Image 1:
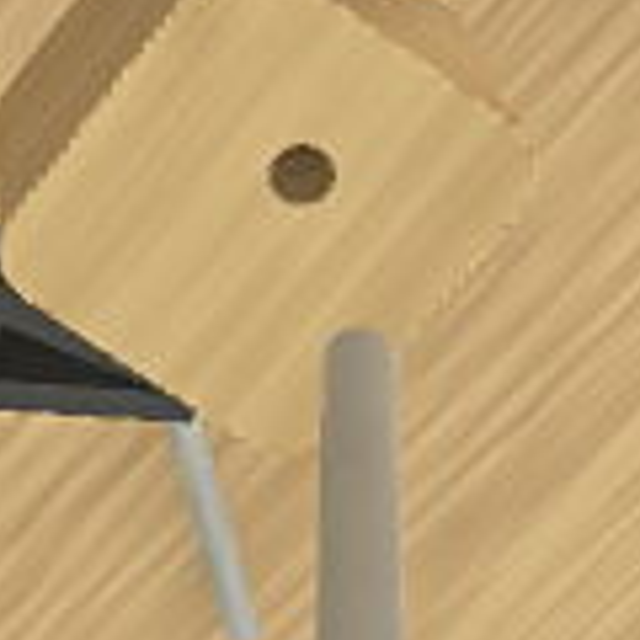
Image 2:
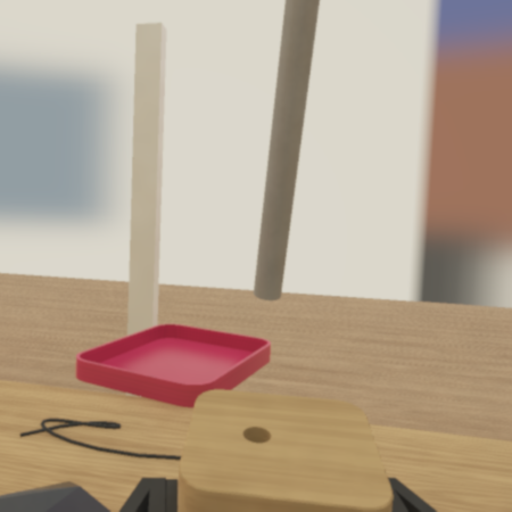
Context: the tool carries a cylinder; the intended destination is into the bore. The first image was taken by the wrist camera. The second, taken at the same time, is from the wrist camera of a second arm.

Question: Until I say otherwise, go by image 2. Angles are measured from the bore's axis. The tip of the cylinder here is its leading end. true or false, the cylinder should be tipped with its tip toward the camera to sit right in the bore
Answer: true
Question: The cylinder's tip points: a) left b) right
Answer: a
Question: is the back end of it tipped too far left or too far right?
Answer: right
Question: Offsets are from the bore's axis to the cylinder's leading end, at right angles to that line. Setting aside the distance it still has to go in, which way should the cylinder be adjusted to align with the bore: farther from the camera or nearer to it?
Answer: Nearer
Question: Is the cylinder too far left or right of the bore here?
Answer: right
